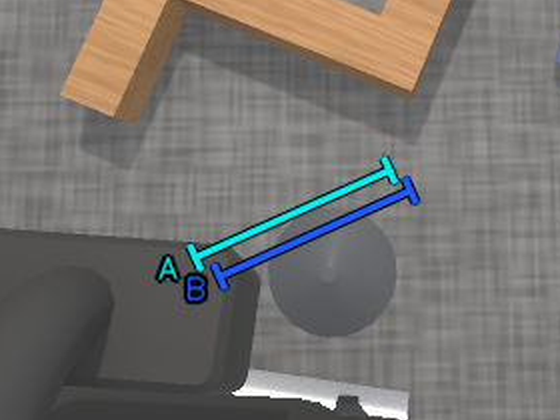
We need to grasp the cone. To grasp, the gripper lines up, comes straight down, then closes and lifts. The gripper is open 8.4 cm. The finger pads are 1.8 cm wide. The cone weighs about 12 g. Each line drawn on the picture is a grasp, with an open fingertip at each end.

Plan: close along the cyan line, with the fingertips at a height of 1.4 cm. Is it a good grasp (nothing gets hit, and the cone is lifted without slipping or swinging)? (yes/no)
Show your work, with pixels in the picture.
Open fingertips: [195, 257] and [389, 170]
Way in: clear.
Between the pads: nothing. They close 0.9 cm short of it.
Answer: no
